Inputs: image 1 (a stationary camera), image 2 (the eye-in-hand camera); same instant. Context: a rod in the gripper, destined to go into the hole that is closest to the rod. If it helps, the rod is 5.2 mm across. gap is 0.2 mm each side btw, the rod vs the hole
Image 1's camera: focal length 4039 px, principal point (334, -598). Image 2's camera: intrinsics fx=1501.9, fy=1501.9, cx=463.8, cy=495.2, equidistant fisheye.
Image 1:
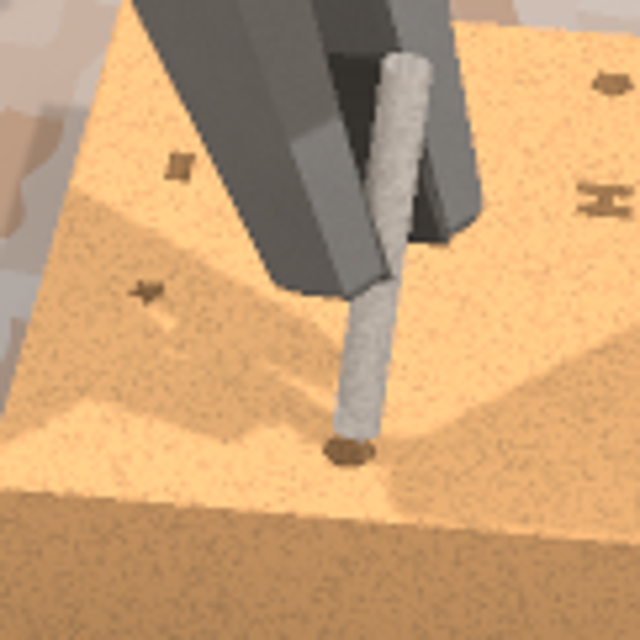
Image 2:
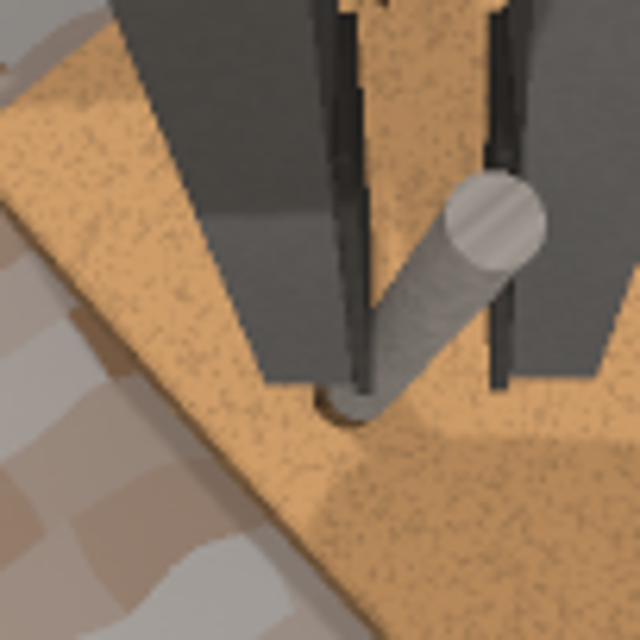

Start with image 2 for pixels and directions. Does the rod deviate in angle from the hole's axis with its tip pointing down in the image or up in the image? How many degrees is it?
0°

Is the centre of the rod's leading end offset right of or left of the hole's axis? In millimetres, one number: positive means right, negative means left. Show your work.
Tip at (361, 387), hole at (347, 394)
Gap along the axis ≈ 2.7 mm
Pushed straight in, it lands at (360, 394)
Its miss has a component of 12.5 px right
Scale that way ≈ 12.6 px/mm
Offset = 12.5 / 12.6 = 1.0 mm
So: 1.0

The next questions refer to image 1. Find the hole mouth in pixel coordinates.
(349, 451)

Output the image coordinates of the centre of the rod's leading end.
(356, 427)

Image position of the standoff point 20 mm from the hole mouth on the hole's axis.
(354, 296)

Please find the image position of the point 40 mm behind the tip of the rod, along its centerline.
(403, 95)

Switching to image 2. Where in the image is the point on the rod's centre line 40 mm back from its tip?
(479, 240)

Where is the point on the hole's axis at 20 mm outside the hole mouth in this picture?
(352, 337)

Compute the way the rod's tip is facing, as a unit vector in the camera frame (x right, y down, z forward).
[-0.22, 0.12, 0.97]

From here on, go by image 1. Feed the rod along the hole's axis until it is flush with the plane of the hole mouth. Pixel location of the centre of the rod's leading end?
(355, 447)

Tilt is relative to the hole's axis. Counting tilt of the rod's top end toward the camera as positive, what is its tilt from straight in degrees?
-5°

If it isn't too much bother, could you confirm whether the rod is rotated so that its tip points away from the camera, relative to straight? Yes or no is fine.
No
